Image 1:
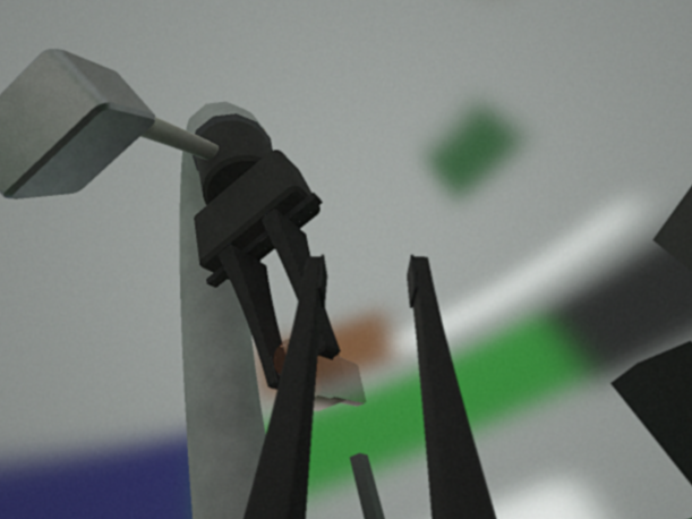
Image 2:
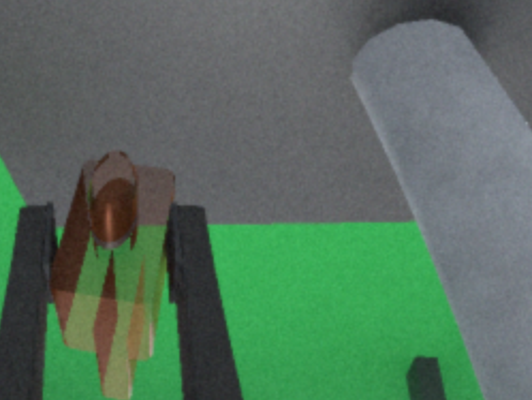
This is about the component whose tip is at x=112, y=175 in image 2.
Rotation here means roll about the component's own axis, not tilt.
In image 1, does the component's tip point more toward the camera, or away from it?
toward

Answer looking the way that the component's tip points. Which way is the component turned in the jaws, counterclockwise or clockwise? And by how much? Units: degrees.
counterclockwise, 12 degrees
